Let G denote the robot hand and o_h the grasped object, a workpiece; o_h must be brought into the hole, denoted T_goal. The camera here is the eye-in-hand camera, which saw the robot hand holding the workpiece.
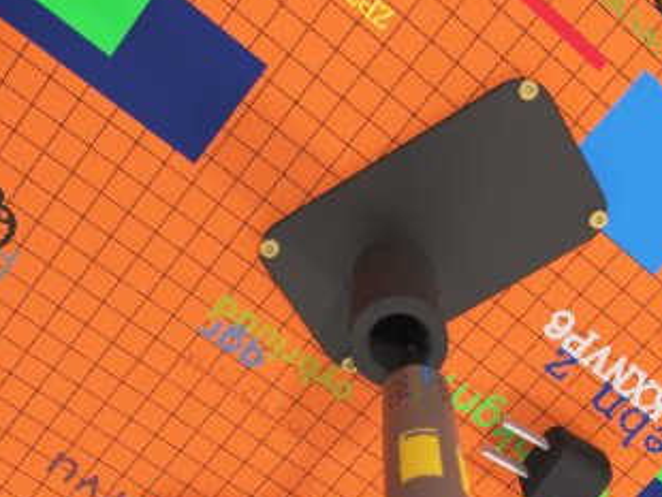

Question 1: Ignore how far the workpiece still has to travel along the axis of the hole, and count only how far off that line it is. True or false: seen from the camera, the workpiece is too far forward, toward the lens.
True
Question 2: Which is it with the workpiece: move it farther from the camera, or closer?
Move it farther from the camera, 2.5 mm.
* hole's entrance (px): [398, 344]
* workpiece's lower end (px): [411, 347]
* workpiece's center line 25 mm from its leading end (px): [415, 385]
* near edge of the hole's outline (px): [395, 314]
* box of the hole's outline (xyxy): [367, 314, 429, 372]
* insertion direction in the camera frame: [-0.07, -0.40, 0.91]
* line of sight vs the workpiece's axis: 22°
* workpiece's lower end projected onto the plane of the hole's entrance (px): [410, 334]
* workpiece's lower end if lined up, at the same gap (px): [399, 357]
